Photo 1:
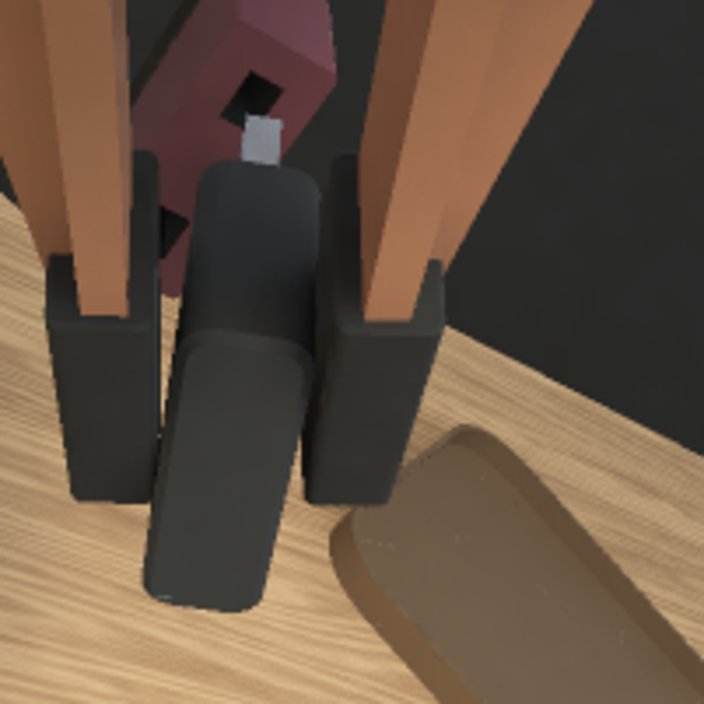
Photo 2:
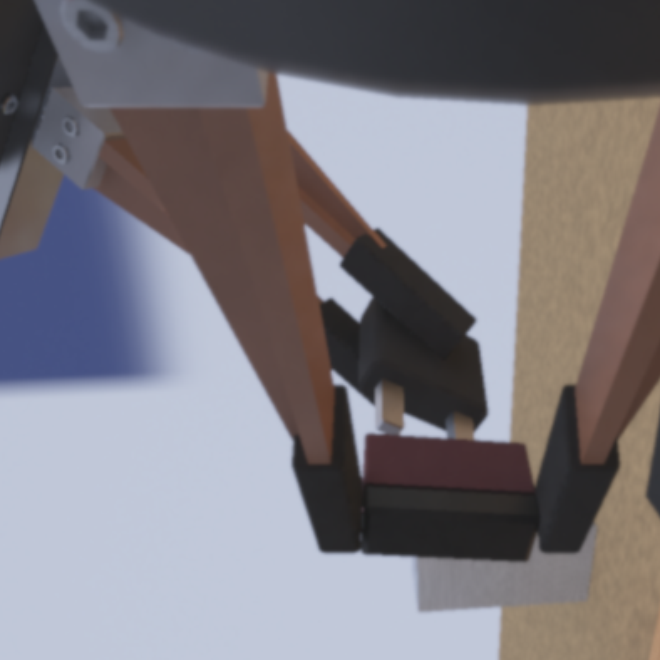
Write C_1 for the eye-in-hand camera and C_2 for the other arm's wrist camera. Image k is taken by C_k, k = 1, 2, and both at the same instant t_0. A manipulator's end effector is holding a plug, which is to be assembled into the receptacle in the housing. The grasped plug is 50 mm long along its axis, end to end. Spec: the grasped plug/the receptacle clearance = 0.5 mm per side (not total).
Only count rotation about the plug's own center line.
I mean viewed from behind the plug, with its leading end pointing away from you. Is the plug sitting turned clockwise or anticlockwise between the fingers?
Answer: Clockwise
